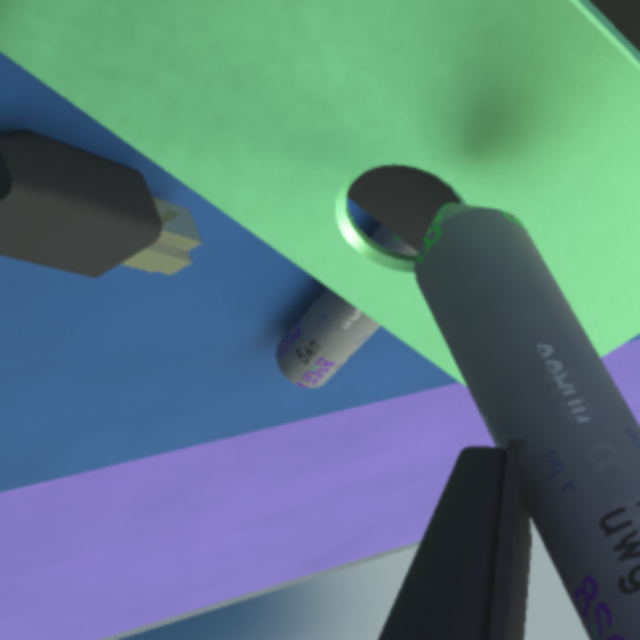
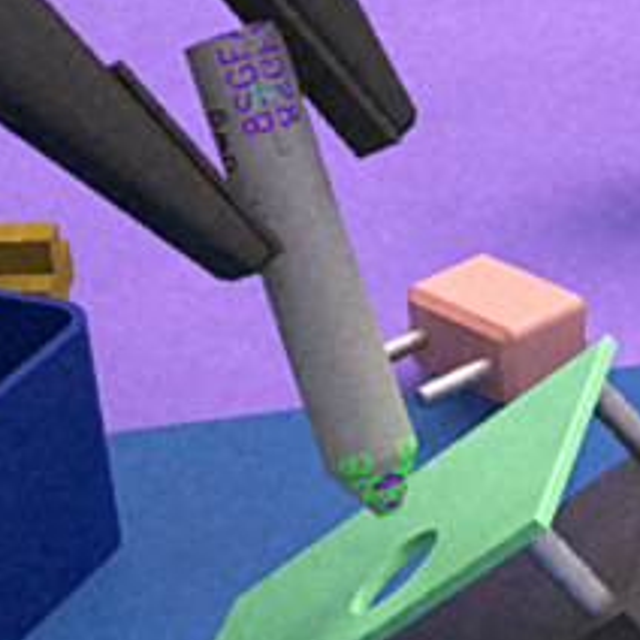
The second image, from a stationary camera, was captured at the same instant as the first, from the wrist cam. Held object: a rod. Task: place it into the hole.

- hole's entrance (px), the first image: [404, 220]
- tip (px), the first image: [449, 215]
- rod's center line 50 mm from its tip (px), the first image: [608, 514]
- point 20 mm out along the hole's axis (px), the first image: [377, 333]
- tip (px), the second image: [390, 513]
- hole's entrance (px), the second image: [394, 571]
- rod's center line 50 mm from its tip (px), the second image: [282, 192]
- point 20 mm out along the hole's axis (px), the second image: [301, 475]
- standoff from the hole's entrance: 5 mm
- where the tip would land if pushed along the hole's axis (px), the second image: [412, 537]
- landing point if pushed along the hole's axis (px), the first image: [455, 188]
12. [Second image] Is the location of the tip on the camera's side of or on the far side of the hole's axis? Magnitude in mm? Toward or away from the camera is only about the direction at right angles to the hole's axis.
far side, 7 mm
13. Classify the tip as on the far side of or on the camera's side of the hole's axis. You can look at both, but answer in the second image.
far side
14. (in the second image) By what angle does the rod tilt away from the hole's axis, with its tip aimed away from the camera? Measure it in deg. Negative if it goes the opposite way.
-8
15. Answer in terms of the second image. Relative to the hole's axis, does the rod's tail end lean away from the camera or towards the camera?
away
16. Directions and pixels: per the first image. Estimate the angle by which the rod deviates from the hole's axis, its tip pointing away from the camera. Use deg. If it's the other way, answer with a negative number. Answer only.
+9
